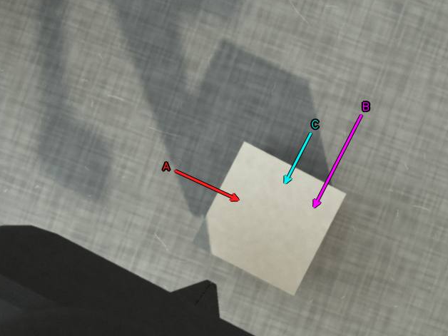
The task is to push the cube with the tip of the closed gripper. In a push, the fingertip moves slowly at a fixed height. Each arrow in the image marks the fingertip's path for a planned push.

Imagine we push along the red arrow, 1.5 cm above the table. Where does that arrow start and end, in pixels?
From (175, 171) to (237, 199)

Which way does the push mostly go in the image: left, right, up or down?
right

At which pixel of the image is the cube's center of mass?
(270, 215)

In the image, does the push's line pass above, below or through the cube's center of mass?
Through it

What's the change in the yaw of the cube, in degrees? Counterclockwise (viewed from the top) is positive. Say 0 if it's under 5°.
0
